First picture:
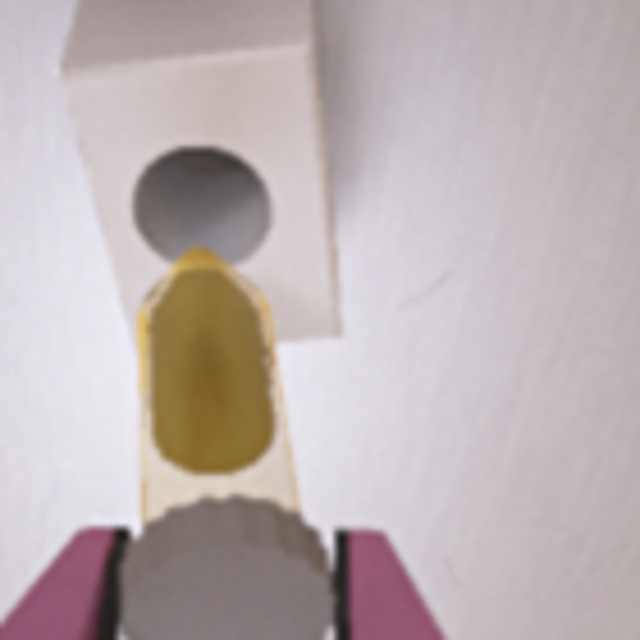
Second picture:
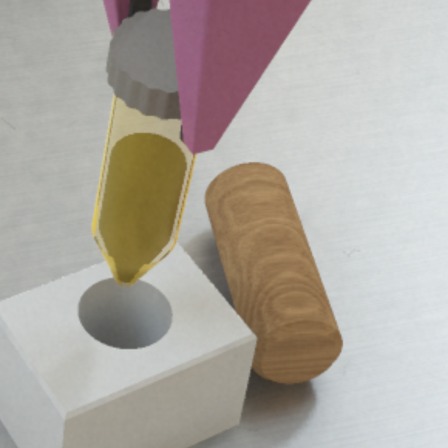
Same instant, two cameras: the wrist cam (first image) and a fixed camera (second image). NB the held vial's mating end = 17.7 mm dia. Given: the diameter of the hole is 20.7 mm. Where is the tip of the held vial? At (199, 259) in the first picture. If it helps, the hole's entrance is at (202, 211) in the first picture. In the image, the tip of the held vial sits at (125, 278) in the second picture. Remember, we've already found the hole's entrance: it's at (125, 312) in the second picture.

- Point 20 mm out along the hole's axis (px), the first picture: (195, 288)
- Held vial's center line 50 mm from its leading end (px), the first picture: (220, 503)
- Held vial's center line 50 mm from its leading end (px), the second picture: (157, 115)
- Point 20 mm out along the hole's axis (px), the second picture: (133, 248)
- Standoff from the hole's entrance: 11.2 mm
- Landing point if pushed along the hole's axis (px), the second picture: (120, 313)
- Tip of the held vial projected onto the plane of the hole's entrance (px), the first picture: (202, 217)
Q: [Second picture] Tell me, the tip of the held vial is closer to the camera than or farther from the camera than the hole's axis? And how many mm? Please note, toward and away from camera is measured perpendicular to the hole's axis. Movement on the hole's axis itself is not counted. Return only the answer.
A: Closer, 0.5 mm
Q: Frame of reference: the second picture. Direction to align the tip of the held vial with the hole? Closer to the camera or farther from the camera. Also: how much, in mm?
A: Farther, 0.5 mm
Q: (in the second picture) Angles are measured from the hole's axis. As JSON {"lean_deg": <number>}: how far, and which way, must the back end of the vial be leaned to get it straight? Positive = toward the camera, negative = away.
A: {"lean_deg": -5}
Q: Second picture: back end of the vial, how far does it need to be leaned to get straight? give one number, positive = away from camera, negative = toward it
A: +5°
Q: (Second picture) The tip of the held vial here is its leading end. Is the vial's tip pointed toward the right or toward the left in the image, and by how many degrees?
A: Toward the left, 3°
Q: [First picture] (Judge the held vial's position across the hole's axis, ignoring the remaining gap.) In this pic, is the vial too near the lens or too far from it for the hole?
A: Too far
